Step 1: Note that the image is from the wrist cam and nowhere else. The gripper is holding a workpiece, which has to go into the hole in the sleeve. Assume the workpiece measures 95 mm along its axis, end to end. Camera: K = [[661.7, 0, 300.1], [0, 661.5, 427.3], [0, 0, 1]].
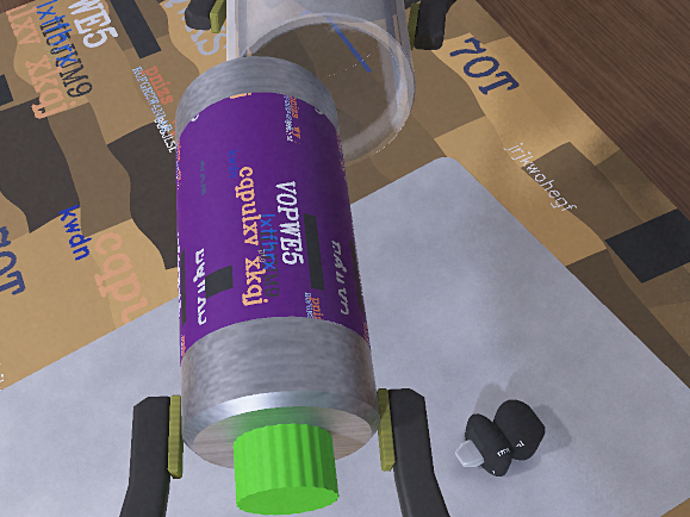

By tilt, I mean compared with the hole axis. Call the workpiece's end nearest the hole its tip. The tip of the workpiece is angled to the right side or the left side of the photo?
It is angled to the left side.

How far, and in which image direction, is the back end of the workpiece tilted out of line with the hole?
3° to the right

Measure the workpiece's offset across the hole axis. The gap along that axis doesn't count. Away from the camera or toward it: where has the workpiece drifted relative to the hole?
Toward it

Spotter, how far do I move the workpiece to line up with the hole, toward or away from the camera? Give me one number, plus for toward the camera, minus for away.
-1.4 mm

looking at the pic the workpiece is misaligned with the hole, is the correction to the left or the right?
to the right

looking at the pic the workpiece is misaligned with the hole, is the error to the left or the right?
to the left
